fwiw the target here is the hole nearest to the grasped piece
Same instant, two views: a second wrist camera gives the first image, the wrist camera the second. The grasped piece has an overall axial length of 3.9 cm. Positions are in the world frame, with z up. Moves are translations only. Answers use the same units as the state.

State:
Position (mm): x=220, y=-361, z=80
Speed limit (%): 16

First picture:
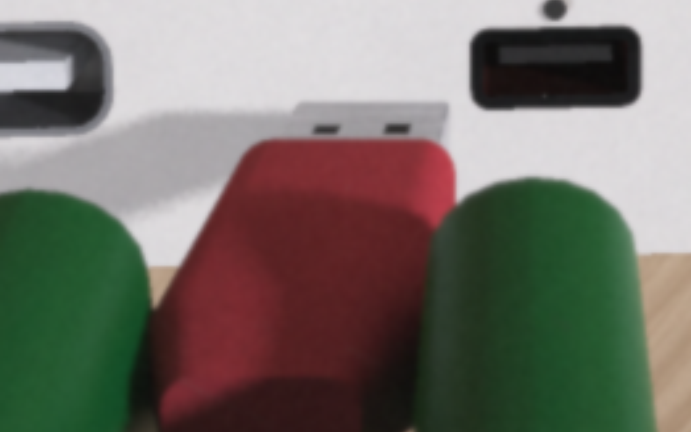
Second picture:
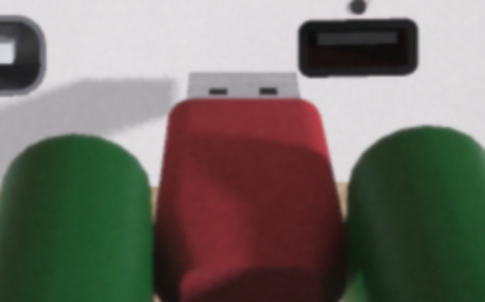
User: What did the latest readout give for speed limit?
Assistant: 16%
